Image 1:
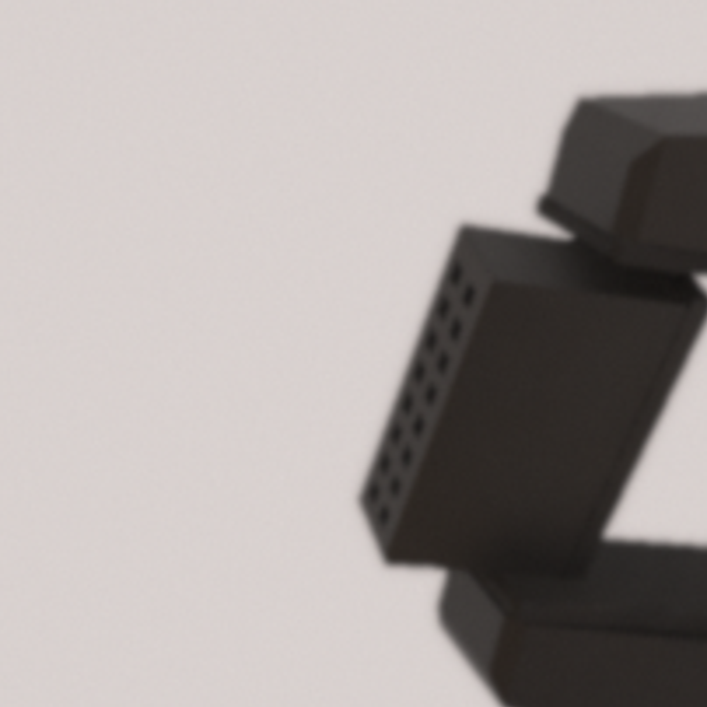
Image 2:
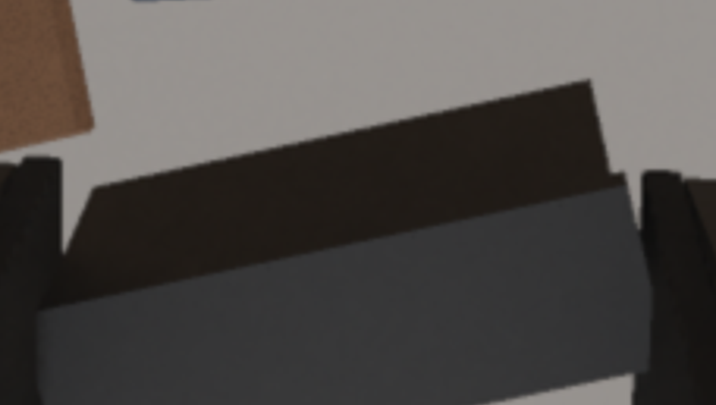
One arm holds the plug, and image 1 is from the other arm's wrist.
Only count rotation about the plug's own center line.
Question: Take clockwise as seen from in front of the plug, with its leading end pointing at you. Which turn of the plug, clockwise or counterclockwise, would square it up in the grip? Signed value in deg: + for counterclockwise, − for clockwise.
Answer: 14

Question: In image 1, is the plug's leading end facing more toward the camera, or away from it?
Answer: toward

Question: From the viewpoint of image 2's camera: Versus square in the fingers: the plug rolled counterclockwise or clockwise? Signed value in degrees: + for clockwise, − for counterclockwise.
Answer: -14
